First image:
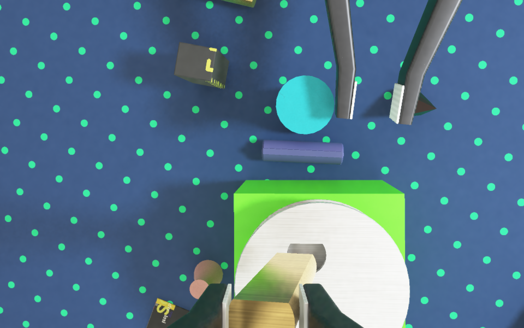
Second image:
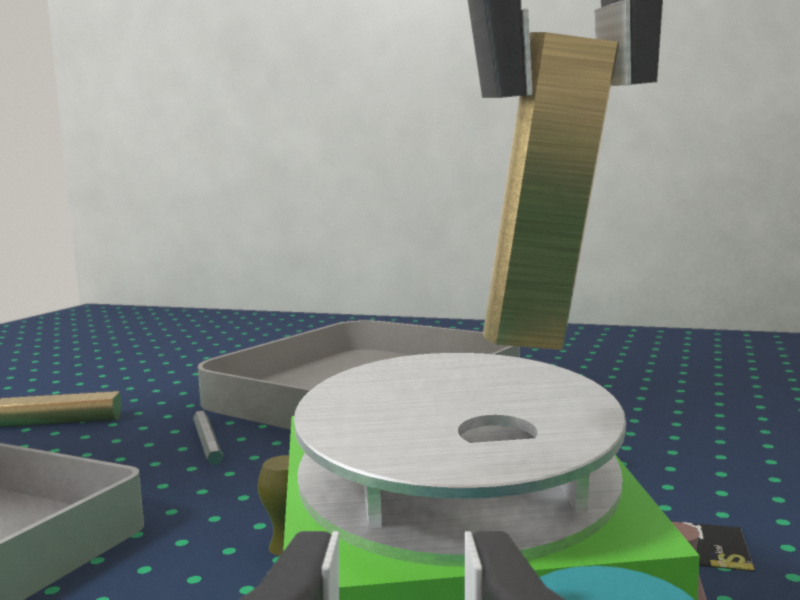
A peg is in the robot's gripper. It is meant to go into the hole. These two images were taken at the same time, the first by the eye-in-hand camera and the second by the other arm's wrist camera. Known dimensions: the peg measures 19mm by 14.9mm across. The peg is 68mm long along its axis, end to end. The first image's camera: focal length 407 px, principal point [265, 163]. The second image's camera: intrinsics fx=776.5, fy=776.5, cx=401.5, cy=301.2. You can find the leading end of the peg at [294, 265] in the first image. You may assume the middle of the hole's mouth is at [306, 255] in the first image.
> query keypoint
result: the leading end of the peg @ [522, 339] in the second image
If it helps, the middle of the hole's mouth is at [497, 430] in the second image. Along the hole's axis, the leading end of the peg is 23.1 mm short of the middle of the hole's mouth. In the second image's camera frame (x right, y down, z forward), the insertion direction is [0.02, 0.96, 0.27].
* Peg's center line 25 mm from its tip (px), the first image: [285, 280]
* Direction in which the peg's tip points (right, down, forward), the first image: [0.21, 0.03, 0.98]
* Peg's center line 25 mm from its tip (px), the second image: [540, 235]
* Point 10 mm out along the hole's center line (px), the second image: [497, 392]
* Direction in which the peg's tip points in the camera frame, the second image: [-0.12, 0.96, 0.27]
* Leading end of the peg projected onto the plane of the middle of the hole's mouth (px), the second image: [521, 429]
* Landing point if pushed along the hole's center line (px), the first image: [294, 254]

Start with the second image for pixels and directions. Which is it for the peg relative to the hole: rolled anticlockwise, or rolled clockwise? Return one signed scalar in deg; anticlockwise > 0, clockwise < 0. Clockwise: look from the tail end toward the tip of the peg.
-0.2

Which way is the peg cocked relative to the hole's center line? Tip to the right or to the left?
Left

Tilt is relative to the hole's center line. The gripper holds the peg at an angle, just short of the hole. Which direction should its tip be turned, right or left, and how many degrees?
Right, 8.0 degrees

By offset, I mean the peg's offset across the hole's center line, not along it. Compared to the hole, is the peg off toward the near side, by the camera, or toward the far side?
Toward the far side, 1.2 mm.

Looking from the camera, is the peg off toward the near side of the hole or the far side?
Far side
